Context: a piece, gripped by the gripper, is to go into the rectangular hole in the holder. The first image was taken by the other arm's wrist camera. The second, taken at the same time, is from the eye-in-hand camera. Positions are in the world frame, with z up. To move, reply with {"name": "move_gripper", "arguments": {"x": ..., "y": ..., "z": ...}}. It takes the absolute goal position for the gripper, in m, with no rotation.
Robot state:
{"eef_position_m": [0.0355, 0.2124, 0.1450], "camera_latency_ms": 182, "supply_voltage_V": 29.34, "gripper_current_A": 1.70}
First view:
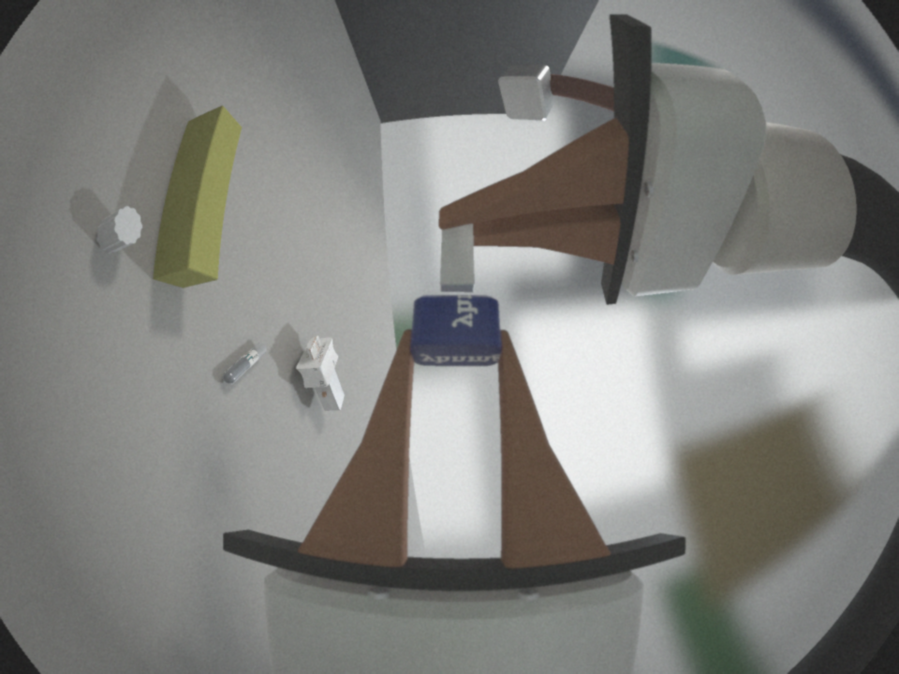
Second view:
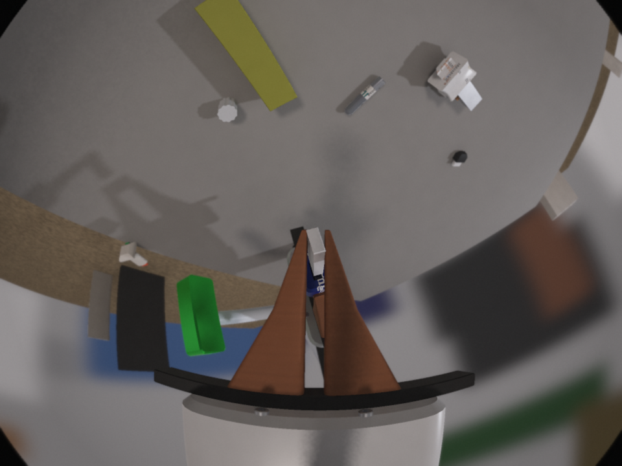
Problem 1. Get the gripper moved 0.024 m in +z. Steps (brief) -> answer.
Now at [0.0355, 0.2124, 0.1450]
Move by [0.0000, 0.0000, 0.0240]
x: 0.0355 + 0.0000 = 0.0355
y: 0.2124 + 0.0000 = 0.2124
z: 0.1450 + 0.0240 = 0.1690
Answer: {"name": "move_gripper", "arguments": {"x": 0.0355, "y": 0.2124, "z": 0.1690}}

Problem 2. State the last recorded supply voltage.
29.34 V
